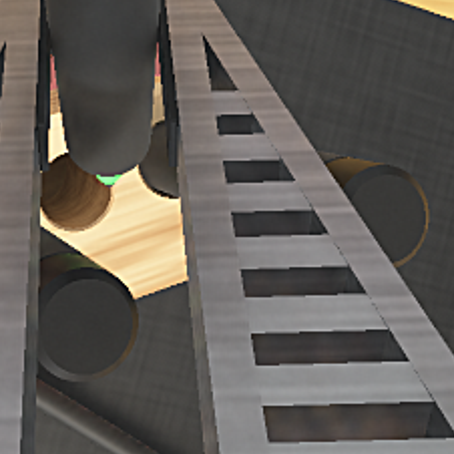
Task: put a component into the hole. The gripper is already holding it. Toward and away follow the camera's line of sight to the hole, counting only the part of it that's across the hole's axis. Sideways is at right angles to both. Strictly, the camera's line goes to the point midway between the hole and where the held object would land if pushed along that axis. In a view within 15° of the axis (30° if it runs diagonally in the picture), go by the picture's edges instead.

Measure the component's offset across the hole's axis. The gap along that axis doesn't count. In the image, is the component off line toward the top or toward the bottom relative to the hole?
Toward the top
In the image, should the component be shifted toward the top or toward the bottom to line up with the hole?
Toward the bottom
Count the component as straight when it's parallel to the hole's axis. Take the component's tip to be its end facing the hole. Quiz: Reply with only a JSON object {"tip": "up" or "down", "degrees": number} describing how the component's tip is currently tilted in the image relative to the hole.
{"tip": "down", "degrees": 15}
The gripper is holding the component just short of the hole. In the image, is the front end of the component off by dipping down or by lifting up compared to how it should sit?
down
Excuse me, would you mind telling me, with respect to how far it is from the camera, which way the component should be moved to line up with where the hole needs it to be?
Nearer the camera
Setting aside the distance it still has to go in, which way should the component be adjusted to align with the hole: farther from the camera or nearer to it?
Nearer
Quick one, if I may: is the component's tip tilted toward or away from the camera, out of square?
Away
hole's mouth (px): [75, 190]
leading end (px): [109, 183]
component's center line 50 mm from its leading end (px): [104, 53]
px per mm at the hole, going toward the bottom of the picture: 6.1
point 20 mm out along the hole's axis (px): [111, 207]
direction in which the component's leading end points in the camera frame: [0.04, 0.42, 0.91]
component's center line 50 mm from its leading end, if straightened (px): [239, 238]
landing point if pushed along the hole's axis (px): [87, 174]
